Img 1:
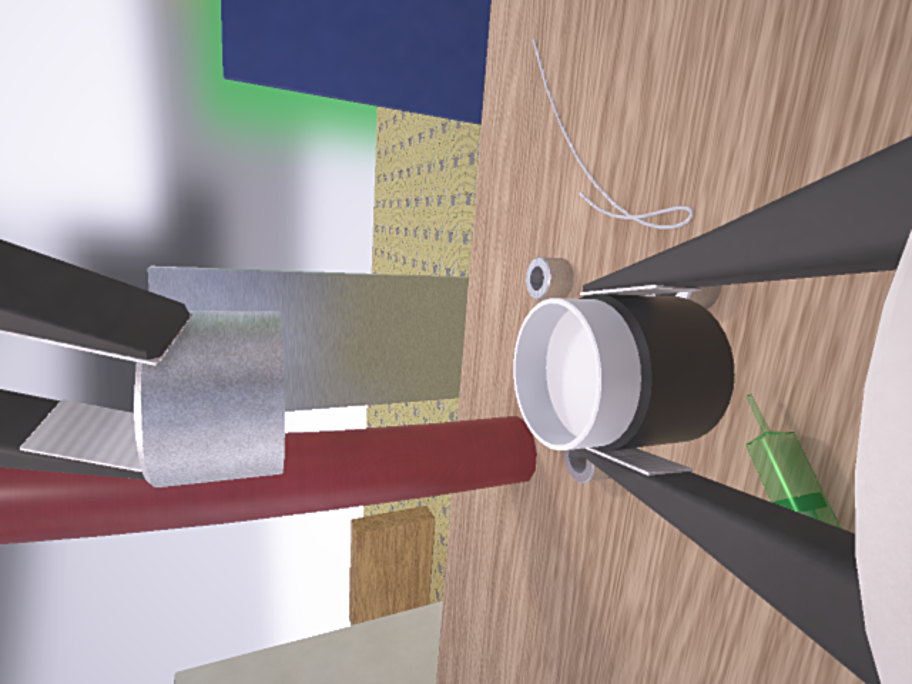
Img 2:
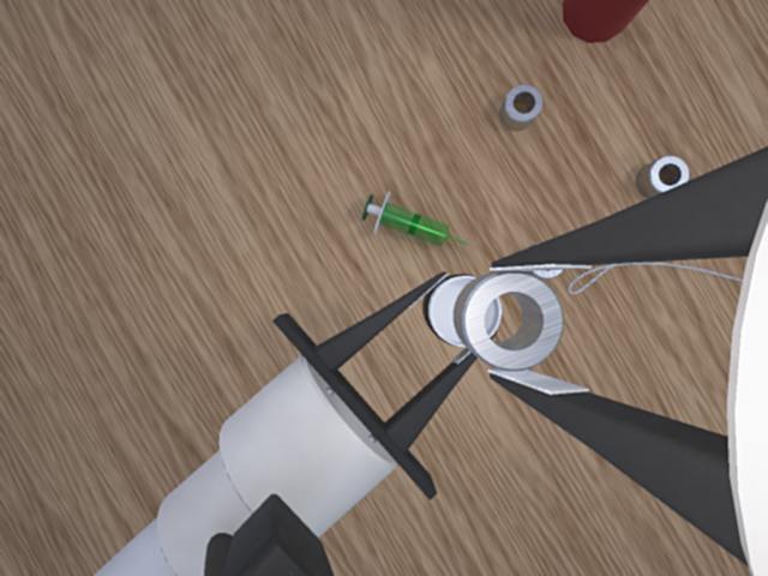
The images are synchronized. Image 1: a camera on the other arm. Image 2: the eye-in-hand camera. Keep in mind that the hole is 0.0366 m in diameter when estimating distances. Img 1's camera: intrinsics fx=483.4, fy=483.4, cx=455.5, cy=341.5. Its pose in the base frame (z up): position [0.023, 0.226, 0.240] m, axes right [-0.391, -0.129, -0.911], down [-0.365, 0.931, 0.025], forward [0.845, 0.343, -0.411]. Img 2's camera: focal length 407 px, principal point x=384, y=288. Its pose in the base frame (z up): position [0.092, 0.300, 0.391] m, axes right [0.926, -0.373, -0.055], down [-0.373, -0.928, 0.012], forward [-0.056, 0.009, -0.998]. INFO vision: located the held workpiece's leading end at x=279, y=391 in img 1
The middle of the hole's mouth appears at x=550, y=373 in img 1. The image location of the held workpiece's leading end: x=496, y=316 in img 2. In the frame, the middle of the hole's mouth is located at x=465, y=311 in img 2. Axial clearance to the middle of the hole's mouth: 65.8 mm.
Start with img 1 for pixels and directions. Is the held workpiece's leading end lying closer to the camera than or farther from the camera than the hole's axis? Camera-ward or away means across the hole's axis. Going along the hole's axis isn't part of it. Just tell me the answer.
farther
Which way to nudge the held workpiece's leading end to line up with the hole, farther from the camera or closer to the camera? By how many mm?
closer, 2.0 mm
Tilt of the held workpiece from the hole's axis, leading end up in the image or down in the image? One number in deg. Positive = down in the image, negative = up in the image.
0
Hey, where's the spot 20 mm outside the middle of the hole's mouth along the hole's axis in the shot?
x=480, y=376
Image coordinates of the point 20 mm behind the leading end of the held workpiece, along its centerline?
x=170, y=396
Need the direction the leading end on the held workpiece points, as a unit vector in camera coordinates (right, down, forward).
[0.92, -0.01, 0.39]
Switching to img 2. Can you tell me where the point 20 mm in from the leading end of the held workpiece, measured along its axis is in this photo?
x=511, y=320
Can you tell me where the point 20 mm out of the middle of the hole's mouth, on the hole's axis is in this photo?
x=472, y=314
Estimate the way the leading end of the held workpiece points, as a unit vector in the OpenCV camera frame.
[0.03, 0.00, 1.00]
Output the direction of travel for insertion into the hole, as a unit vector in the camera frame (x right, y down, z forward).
[0.03, 0.00, 1.00]
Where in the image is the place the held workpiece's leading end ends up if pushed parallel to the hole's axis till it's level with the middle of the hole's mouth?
x=466, y=307
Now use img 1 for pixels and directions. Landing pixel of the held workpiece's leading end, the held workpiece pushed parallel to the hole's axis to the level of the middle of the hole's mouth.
x=546, y=379
